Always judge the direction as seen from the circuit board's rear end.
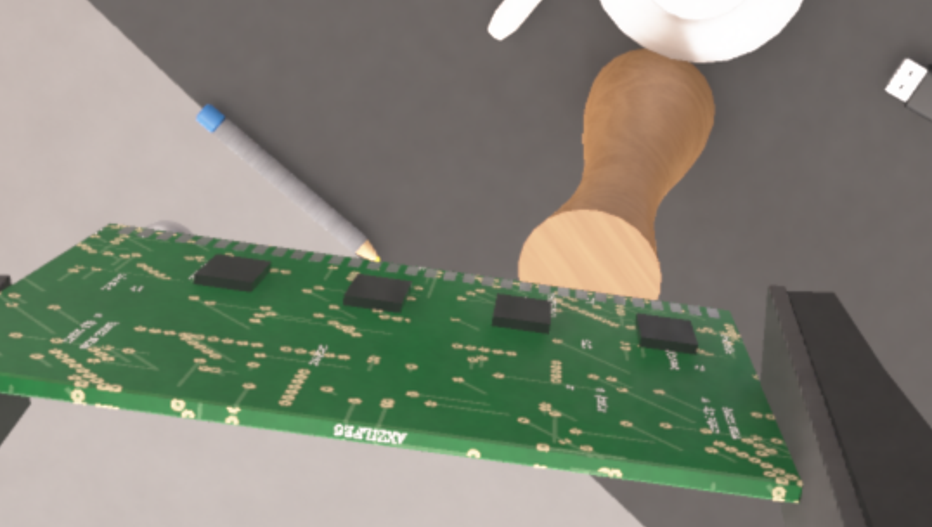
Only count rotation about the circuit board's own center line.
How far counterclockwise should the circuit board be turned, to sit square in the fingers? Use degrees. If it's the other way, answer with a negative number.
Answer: 7
